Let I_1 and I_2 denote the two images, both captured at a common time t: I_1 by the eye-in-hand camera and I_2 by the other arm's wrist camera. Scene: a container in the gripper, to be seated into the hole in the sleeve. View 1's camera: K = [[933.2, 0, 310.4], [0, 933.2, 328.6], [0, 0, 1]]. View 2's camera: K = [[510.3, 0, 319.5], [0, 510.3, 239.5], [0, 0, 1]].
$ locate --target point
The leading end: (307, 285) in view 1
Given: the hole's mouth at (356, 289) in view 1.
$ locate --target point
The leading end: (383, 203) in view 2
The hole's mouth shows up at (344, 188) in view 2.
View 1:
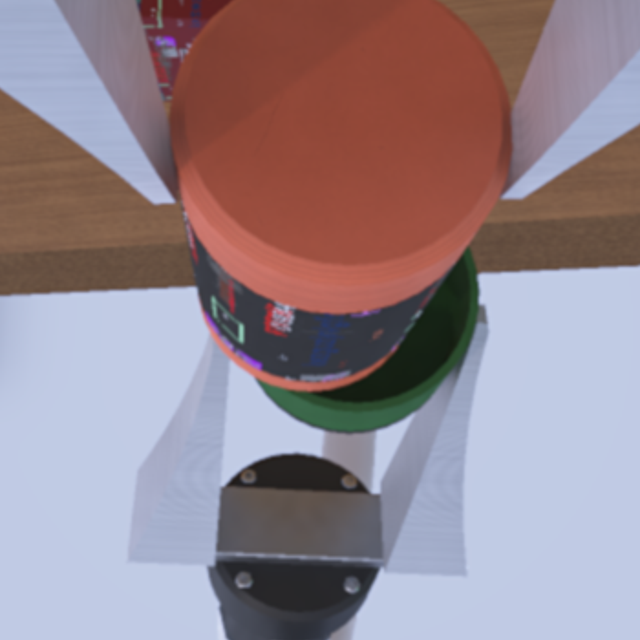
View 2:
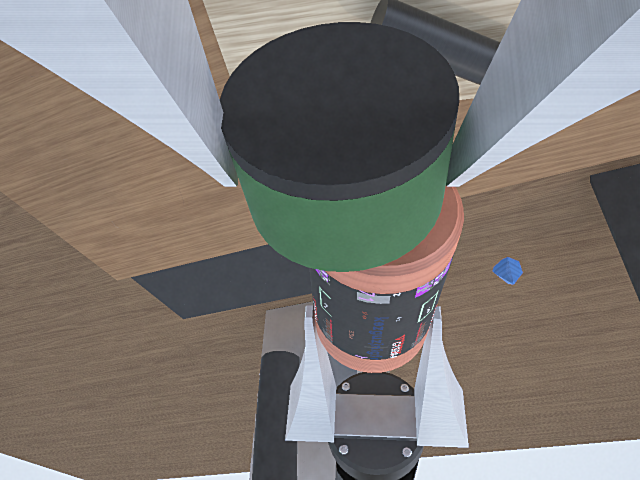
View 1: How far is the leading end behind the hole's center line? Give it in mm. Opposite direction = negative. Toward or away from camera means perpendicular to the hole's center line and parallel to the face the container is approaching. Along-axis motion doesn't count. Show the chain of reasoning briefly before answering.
View 1: leading end at (307, 285), hole at (356, 289)
View 2: leading end at (383, 203), hole at (344, 188)
Let g be the gap along the axis, d the offset away from view 1's camera, and s the offset to the right in view 1
s ≈ -10.2 mm
In view 1 it looks -1.1 mm out along the axis: 0.29 g + 0.95 d + 0.08 s = -1.1
In view 2 it looks 5.0 mm out along the axis: 0.64 g - 0.77 d + 0.02 s = 5.0
Solving: g = 5.7 mm, d = -2.0 mm
Answer: -2.0
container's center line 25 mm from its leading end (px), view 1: (316, 245)
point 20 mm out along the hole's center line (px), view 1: (361, 259)
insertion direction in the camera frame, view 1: [-0.01, 0.25, 0.97]
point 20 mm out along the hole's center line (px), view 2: (348, 231)
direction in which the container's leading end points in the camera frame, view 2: [-0.04, -0.56, -0.83]
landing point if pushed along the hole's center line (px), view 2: (383, 190)
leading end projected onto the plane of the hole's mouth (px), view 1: (307, 293)
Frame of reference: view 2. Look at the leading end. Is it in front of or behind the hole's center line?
in front
